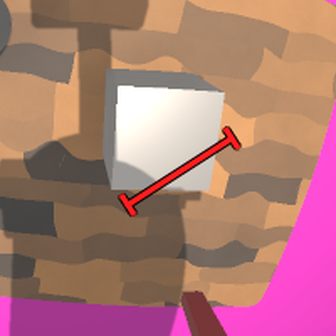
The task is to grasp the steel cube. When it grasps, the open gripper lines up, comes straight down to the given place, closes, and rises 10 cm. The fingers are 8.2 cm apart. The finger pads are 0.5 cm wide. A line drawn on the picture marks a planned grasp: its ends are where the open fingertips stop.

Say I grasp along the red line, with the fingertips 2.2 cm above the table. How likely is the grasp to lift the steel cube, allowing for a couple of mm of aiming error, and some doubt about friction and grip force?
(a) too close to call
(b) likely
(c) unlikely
c
